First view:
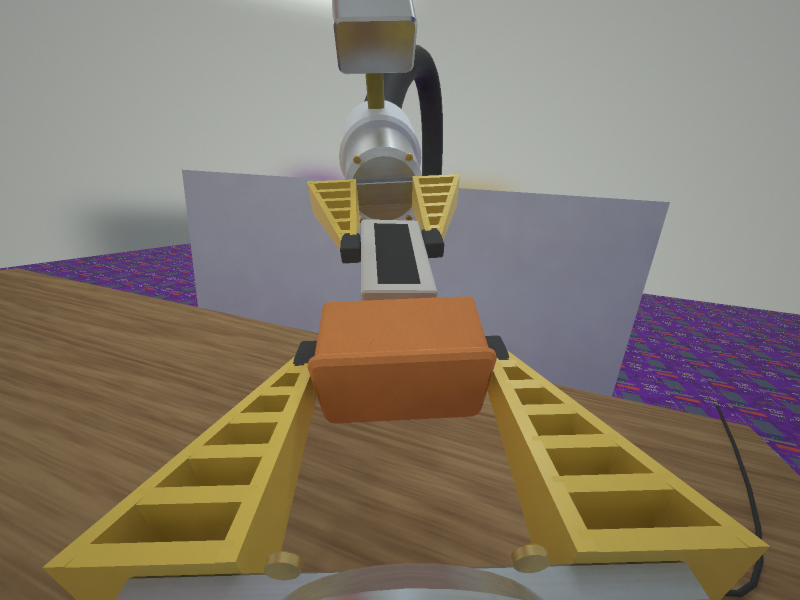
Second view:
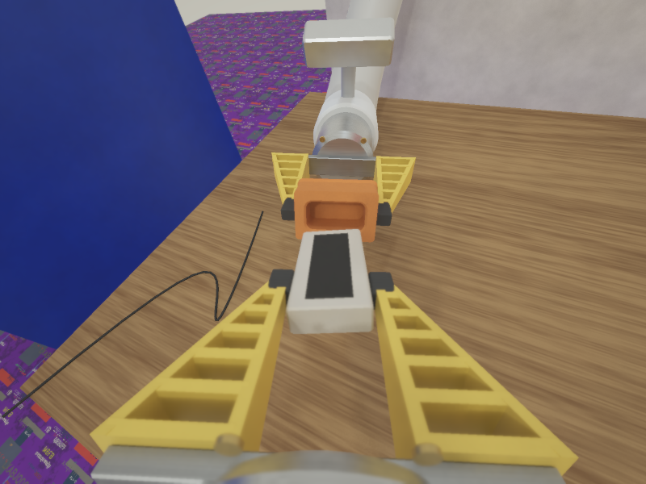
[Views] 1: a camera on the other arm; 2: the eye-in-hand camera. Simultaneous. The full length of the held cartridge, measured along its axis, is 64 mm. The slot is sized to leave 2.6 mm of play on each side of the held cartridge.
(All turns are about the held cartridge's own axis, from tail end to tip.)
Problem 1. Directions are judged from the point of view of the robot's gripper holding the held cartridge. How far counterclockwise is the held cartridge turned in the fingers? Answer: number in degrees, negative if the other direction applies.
+5
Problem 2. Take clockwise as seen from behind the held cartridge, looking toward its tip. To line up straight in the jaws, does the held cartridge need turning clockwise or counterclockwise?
clockwise
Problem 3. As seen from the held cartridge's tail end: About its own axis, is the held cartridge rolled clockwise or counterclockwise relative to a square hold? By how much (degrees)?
counterclockwise, 5 degrees
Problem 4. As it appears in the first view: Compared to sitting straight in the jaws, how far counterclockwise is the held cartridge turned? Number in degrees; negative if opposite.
-5
